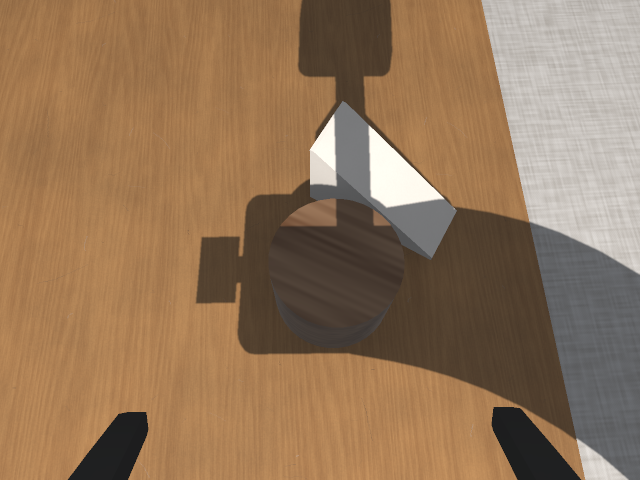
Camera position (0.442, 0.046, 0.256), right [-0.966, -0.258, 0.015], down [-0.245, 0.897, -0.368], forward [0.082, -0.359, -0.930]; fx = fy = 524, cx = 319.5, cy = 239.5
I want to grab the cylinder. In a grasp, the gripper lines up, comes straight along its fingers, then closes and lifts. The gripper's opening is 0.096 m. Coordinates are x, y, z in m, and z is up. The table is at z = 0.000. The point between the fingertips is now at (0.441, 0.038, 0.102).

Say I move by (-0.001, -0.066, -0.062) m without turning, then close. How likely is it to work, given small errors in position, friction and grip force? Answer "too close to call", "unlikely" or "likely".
likely
